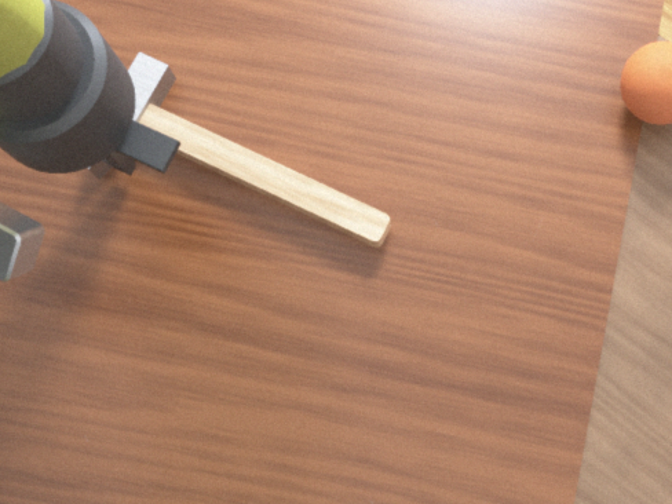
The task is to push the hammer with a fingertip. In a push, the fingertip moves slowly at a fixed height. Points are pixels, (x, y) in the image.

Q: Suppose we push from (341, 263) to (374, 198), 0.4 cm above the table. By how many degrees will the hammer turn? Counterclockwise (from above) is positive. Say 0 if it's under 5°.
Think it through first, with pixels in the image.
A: In the image, it goes mostly up.
The center of mass is at (148, 116). Projected to the push's height, it's at (151, 119).
The push's line passes right of the center of mass.
Pushing up, right of the center of mass, turns it counterclockwise.
Answer: 11
